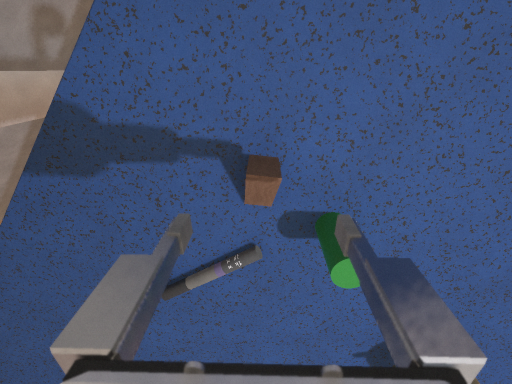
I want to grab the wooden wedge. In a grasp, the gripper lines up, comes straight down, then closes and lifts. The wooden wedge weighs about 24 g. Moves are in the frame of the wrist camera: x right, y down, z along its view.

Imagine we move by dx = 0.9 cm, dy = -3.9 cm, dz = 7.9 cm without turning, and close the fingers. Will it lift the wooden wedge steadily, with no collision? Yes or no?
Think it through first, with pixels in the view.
Open fingertips: [225, 168] and [316, 168]
Their height above the table: 2.1 cm
Way in: clear.
The fingers overlap it by 2.9 cm from their tips.
Width at the pads: 2.9 cm
Once gripped, the pads press on it about 5° from head-on.
Weight: about 24 g
Center of mass: [261, 180], 1.6 cm horizontally from the middle of where it's gripped
The pads can hold that.
Answer: Yes
